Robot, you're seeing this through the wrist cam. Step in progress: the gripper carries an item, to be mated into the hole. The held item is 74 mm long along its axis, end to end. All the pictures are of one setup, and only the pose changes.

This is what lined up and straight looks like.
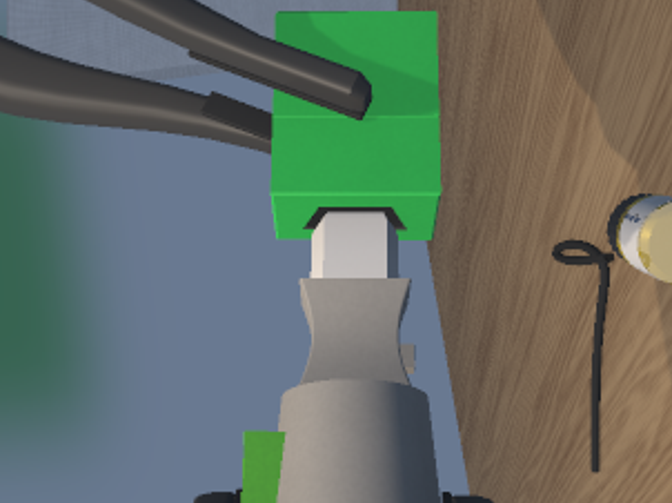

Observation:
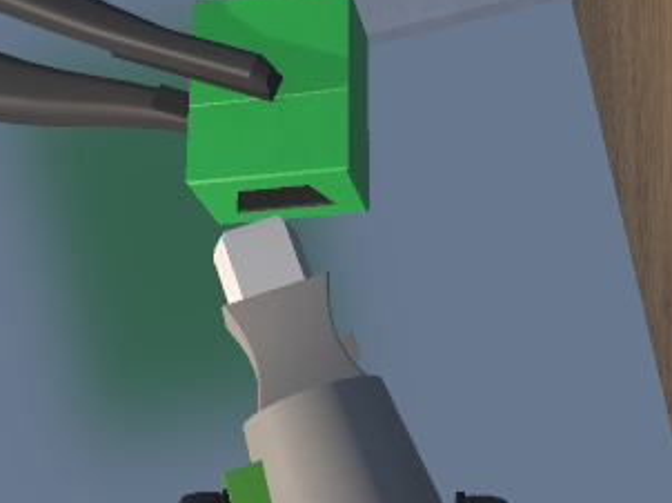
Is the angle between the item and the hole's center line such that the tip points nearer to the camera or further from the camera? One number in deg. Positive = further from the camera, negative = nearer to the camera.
0
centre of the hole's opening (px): (279, 198)

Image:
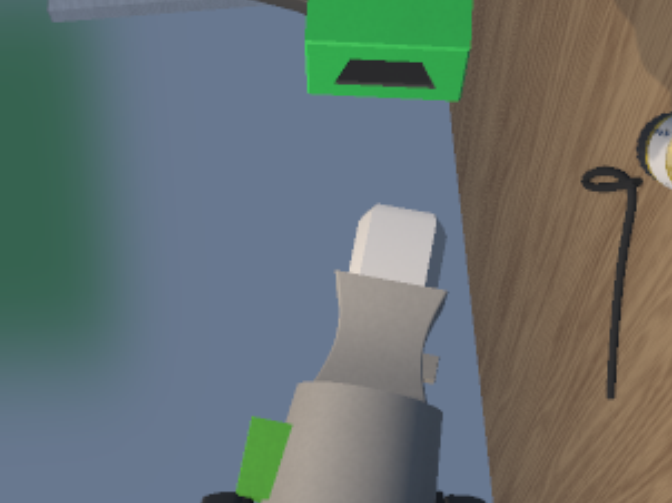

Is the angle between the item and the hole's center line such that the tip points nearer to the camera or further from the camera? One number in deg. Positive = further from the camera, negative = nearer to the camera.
-4
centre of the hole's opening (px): (385, 73)

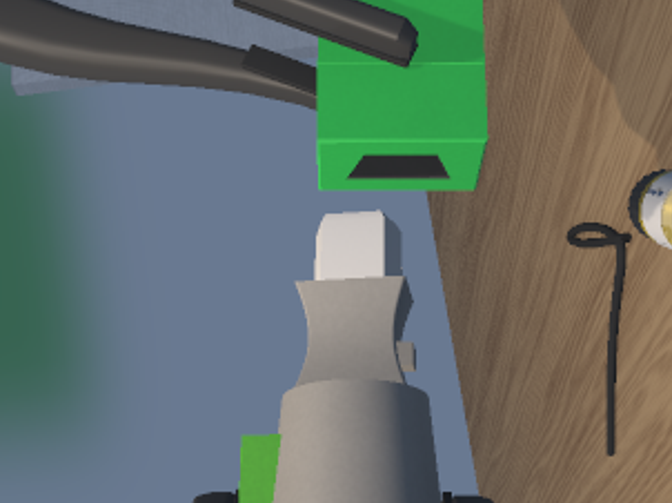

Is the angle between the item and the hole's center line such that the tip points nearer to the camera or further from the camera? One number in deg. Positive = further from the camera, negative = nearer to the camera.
0
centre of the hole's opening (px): (399, 167)

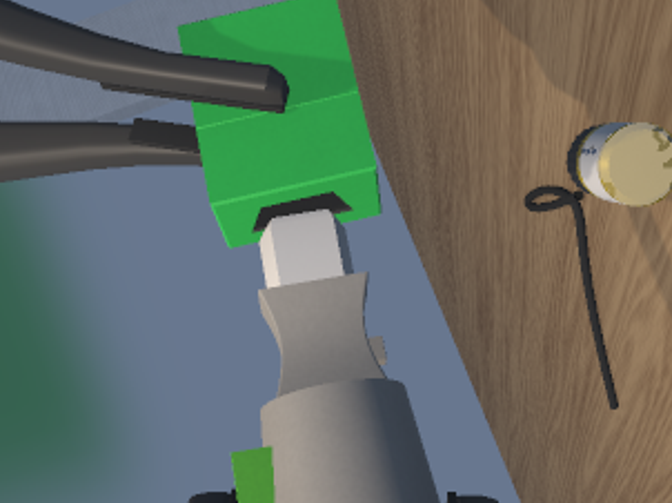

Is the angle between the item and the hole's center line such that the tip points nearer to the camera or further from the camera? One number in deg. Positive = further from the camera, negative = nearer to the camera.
-2
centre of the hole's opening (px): (299, 210)

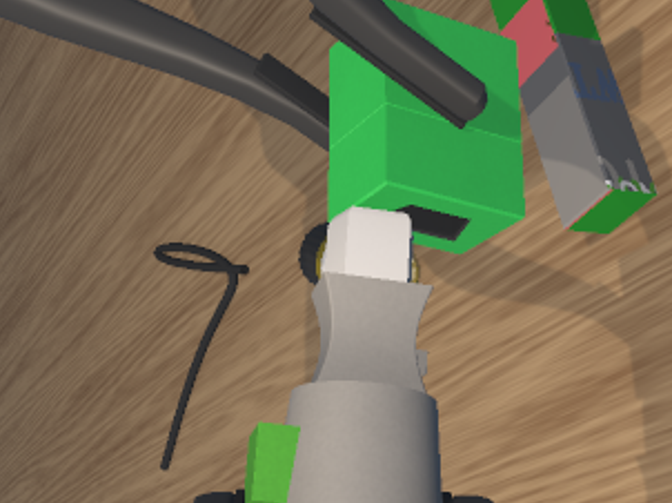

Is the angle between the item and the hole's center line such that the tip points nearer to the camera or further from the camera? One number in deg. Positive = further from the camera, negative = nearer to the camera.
-2
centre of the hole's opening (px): (426, 221)

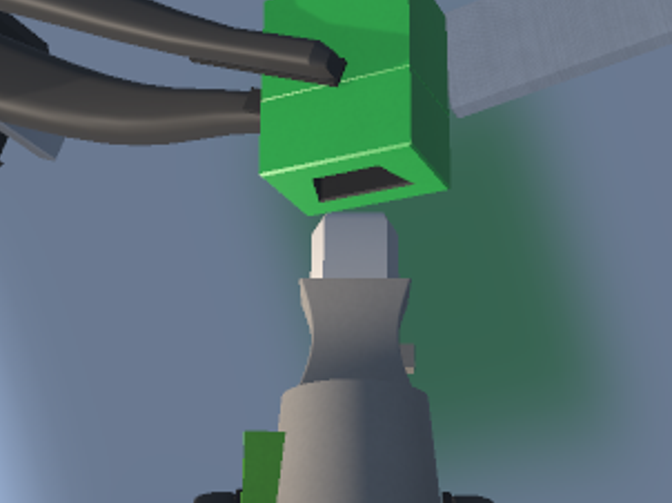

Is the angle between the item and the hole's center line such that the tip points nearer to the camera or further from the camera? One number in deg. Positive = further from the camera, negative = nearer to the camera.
0
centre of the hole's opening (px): (355, 183)

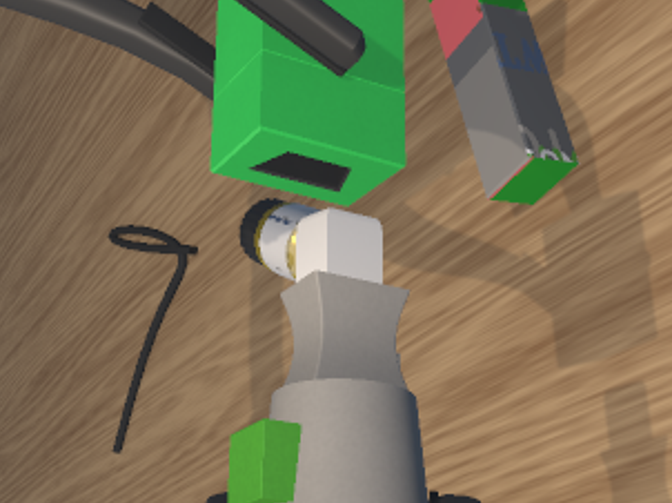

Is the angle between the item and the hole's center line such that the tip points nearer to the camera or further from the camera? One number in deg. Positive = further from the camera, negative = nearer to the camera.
0
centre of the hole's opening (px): (307, 170)
